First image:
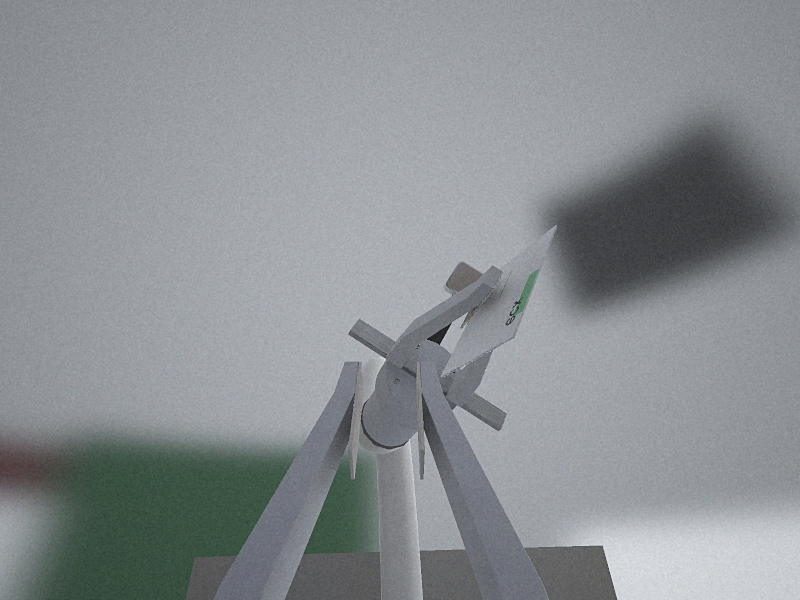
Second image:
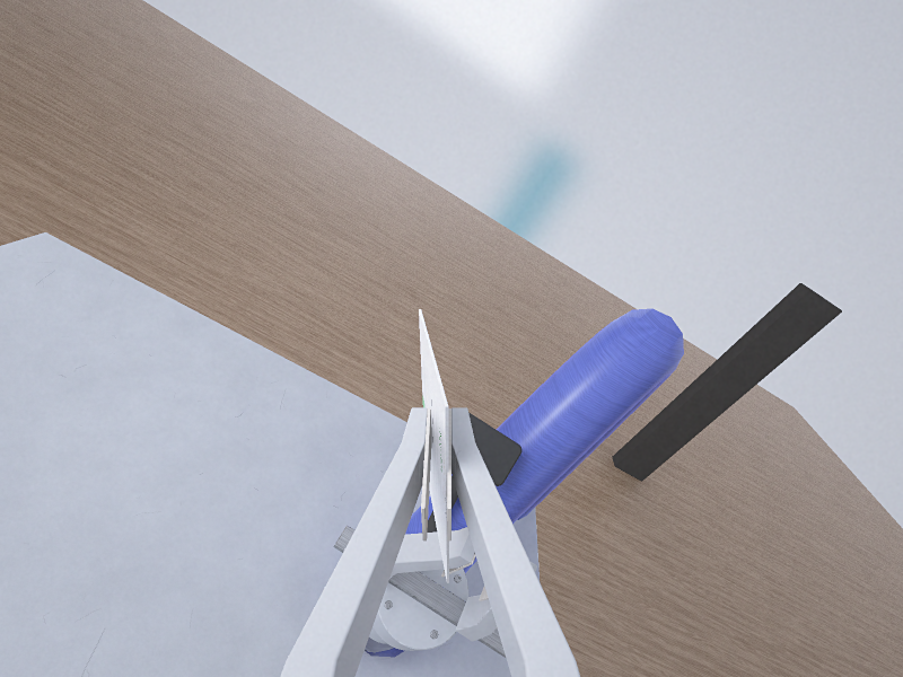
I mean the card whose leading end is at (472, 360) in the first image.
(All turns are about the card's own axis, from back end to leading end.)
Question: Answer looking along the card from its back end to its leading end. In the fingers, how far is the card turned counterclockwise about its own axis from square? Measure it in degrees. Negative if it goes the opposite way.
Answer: 11
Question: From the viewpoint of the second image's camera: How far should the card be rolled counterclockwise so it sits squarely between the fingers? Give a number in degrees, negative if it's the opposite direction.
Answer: -11
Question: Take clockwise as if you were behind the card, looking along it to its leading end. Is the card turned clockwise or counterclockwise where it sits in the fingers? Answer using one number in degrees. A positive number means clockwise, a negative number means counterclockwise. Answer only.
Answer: -11
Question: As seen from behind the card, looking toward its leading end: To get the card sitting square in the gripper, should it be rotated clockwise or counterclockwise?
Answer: Clockwise
